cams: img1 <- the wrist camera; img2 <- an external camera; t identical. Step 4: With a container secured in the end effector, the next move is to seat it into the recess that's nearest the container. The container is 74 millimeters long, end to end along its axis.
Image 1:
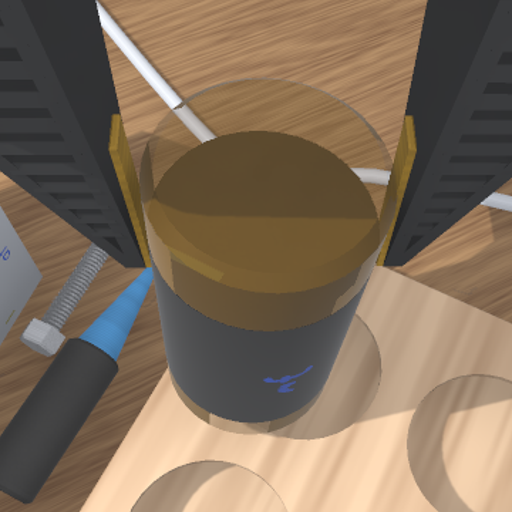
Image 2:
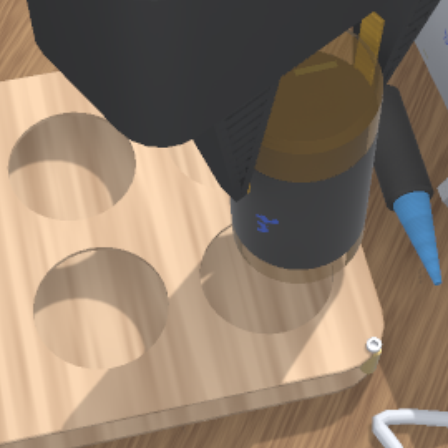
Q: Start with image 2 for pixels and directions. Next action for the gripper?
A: Tilt the container's back end 3° right and 3° to the far side, pivoting on its lower end. Move the container 7 mm left and 11 mm to the near side. Then guide it straight in.
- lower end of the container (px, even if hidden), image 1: x=249, y=358
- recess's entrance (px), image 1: x=304, y=363
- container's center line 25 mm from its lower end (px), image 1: x=254, y=313
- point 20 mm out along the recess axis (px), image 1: x=307, y=331
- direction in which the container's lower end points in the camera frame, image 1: [-0.11, 0.42, 0.90]
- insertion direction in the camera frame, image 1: [-0.04, 0.42, 0.91]
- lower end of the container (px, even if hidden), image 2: x=297, y=227
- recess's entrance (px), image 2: x=266, y=273
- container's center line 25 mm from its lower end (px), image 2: x=299, y=184
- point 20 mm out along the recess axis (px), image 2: x=269, y=239
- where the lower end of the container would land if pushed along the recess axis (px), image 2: x=295, y=242
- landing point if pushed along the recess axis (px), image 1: x=250, y=372
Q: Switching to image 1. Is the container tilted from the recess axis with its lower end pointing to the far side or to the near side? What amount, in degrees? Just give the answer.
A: 0°
